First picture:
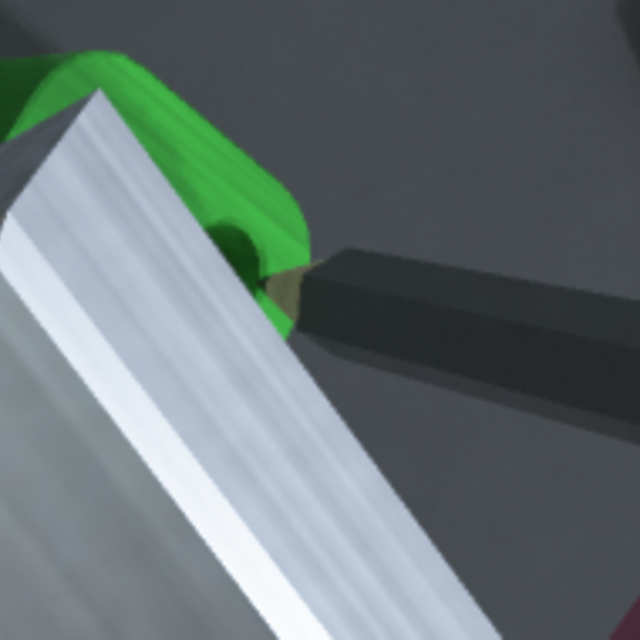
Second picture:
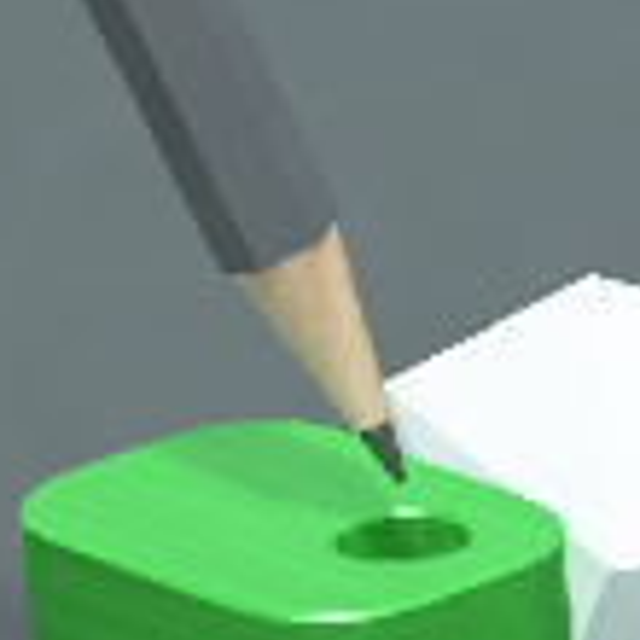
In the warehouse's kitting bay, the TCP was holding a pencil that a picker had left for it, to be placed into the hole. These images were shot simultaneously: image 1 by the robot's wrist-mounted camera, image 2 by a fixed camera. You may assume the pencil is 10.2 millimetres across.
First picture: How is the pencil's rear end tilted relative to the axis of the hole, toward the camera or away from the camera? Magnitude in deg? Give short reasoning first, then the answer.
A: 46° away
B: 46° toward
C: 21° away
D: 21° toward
If it were straight, the pencil would be seen about 43° from end-on
It's seen about 22° from end-on
Its rear end leans 43 - 22 = 21° toward the camera, so its leading end points away from the camera
Answer: D

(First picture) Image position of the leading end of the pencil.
(261, 282)

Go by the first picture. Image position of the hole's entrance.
(225, 275)

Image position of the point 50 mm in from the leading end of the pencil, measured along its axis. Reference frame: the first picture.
(478, 334)

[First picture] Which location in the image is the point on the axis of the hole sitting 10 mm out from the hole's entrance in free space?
(292, 274)

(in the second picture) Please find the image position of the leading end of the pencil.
(401, 481)

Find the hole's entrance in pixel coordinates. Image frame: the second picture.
(402, 534)

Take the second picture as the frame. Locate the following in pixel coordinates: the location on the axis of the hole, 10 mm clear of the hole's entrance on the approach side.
(393, 414)

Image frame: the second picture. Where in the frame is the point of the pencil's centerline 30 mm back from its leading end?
(231, 142)

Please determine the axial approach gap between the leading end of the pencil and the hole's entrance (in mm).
4.8 mm

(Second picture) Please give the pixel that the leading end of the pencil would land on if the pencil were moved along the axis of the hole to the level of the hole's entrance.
(405, 538)

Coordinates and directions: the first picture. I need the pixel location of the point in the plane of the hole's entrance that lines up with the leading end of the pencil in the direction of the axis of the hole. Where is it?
(229, 283)
